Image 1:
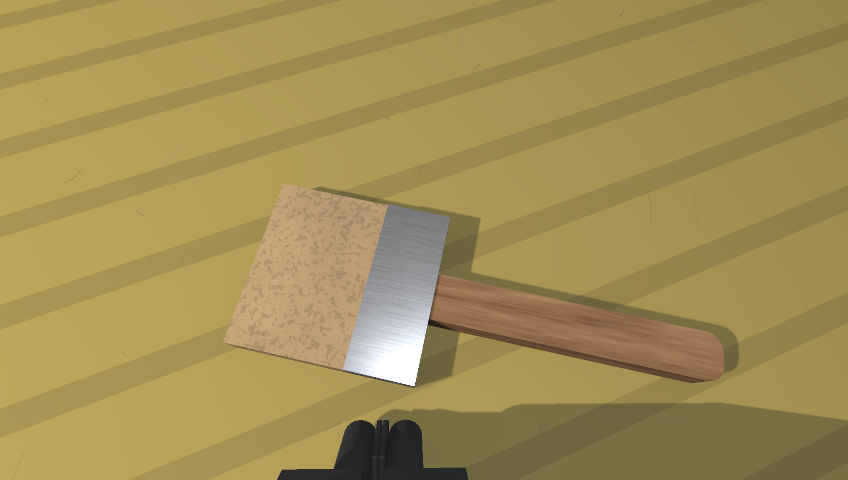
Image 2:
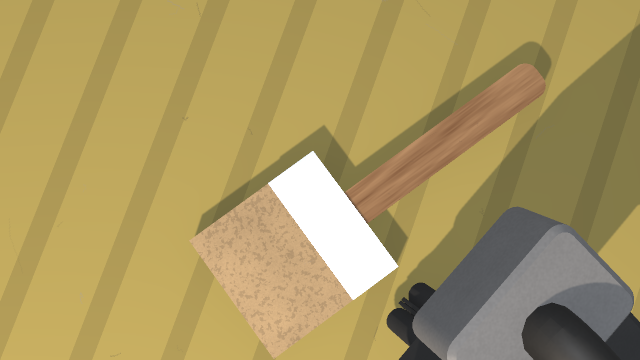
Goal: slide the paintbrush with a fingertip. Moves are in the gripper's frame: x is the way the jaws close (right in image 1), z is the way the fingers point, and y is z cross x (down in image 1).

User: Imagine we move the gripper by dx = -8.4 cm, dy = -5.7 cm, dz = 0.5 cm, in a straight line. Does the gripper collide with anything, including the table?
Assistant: No.

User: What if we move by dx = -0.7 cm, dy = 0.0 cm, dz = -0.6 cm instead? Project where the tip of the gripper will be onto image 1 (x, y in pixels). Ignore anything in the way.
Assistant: [360, 463]

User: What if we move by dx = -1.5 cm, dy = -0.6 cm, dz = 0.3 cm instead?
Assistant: [341, 431]

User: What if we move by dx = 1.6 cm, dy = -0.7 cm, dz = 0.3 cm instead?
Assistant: [429, 429]
